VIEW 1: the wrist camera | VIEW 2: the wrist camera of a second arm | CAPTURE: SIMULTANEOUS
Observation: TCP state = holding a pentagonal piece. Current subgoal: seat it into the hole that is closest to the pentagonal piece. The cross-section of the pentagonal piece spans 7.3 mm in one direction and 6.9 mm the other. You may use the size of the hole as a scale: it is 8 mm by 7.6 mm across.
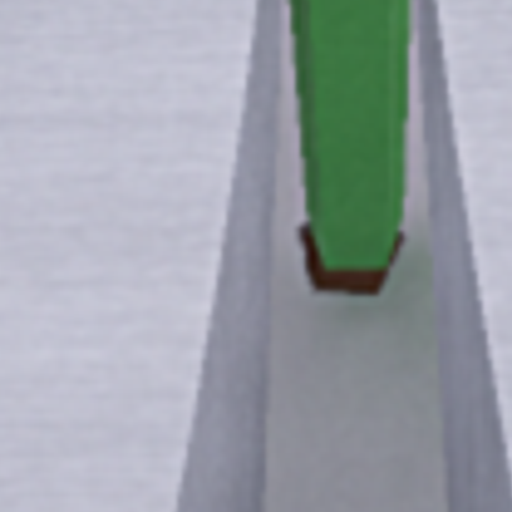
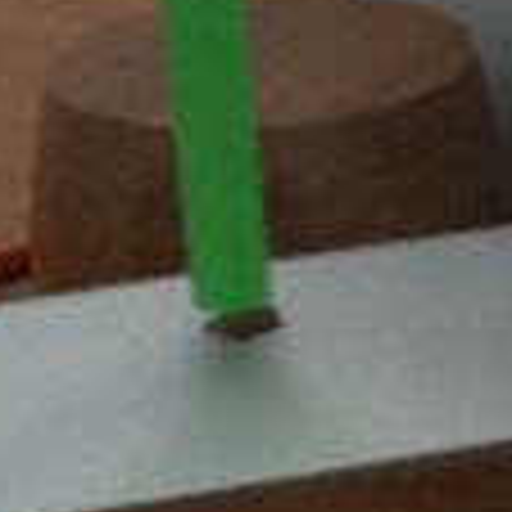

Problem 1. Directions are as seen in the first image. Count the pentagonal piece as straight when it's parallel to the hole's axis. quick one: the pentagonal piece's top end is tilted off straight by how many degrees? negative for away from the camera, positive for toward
+2°

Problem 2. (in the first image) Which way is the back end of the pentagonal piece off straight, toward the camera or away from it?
Toward the camera, by 2°.

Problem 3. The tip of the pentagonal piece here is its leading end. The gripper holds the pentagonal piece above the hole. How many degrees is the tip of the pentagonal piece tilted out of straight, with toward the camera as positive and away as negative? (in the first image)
-2°

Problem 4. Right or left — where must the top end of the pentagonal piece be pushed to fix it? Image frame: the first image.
It must be pushed to the left.

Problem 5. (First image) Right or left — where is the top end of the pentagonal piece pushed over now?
It is pushed over to the right.

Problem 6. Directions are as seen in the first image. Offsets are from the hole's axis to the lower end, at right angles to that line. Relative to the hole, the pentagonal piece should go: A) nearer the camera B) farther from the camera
A

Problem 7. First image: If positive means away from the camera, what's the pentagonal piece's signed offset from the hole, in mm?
+1 mm

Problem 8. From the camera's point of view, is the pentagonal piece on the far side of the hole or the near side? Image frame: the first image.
The far side

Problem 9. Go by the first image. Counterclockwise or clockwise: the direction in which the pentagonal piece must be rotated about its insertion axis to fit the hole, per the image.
clockwise

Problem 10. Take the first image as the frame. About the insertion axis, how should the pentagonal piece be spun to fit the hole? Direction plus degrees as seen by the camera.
CW 6°

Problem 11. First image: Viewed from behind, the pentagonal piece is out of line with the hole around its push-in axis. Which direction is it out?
Counterclockwise

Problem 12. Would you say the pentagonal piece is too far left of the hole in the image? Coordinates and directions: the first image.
No

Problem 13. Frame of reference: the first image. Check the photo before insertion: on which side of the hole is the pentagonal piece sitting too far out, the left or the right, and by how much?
The right, 1 mm
